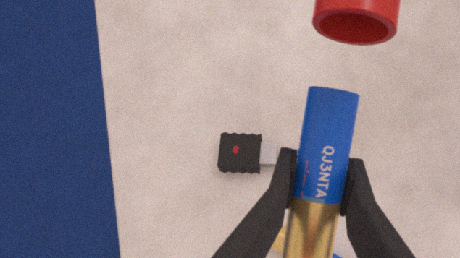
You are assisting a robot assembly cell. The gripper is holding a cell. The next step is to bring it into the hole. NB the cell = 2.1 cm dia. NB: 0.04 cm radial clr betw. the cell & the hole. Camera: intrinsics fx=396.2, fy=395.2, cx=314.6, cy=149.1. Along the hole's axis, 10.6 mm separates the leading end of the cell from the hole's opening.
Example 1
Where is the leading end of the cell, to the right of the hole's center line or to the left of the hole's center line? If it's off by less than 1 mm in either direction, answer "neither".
Left
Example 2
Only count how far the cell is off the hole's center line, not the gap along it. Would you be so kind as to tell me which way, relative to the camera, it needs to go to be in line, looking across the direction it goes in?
Toward the camera
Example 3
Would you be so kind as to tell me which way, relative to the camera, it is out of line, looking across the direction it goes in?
Away from the camera
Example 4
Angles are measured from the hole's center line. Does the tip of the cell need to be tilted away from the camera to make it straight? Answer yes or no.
yes
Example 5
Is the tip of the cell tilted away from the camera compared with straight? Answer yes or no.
no
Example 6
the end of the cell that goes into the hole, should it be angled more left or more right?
left
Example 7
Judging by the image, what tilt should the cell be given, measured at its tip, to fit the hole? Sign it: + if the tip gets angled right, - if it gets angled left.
-2°
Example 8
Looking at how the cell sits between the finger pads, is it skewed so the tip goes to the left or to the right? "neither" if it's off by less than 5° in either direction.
neither
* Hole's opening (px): (353, 29)
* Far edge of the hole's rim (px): (351, 42)
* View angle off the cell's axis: 85°
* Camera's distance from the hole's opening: 13.0 cm
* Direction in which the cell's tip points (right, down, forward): [0.16, -0.98, -0.06]
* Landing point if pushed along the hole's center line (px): (337, 65)
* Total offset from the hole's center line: 36.8 mm
